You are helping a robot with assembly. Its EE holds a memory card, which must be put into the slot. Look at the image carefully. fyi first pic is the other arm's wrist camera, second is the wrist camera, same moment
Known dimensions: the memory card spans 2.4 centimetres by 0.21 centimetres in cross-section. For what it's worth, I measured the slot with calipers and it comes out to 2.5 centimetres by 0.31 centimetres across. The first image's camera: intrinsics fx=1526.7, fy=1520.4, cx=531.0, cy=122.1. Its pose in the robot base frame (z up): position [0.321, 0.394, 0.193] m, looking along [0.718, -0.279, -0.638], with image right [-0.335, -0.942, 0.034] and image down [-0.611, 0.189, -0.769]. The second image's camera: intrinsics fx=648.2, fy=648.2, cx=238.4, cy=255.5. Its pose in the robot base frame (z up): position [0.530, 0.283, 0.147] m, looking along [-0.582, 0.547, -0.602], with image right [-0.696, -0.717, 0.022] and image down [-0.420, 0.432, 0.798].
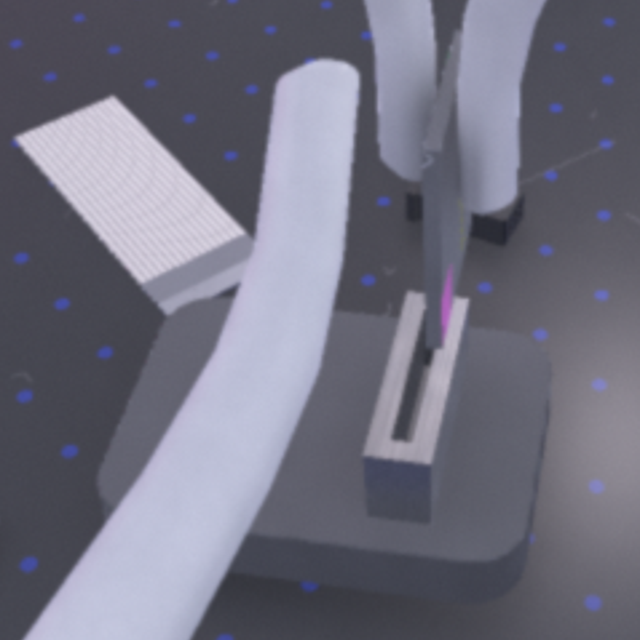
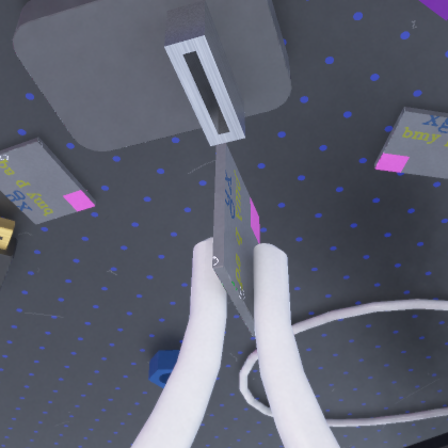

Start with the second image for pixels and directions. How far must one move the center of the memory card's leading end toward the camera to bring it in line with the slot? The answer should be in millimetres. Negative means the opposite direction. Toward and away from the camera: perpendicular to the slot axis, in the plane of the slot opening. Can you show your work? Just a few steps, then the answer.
The second image: leading end at (239, 182), slot at (207, 95)
The first image: leading end at (449, 283), slot at (418, 373)
Let g be the gap along the axis, d the offset away from the second image's camera, and s the offset to the right in the second image
s ≈ 6.9 mm
In the second image it looks 18.3 mm out along the axis: 0.63 g + 0.78 d - 0.03 s = 18.3
In the first image it looks 11.4 mm out along the axis: 0.66 g - 0.66 d - 0.37 s = 11.4
Solving: g = 24.8 mm, d = 3.7 mm
Answer: 3.7
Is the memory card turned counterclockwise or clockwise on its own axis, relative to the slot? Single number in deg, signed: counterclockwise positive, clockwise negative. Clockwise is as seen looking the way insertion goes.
1
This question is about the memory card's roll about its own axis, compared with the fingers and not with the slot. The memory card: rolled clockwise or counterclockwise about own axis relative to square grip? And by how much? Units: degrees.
counterclockwise, 29°
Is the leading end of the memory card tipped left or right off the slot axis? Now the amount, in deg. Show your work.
Leading end at (239, 182)
30 mm back along its center line: (239, 295)
If it were straight, that would be at (242, 297)
The difference has a component of 3.5 px left
At about 5.26 px/mm, that's 3.5 / 5.26 = 0.7 mm
Its rear end leans asin(0.7 / 30) = 1° that way, so its leading end points right
Answer: right, 1°
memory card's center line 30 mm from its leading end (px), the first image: (447, 100)
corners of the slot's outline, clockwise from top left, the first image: (423, 309), (444, 311), (412, 443), (390, 440)
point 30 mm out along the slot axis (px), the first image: (415, 221)
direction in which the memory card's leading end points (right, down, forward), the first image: [-0.03, 0.79, 0.61]
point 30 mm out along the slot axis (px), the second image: (206, 188)
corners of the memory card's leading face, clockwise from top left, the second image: (216, 144), (225, 141), (259, 216), (250, 218)
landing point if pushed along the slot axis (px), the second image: (236, 107)
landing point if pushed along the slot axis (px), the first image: (449, 407)
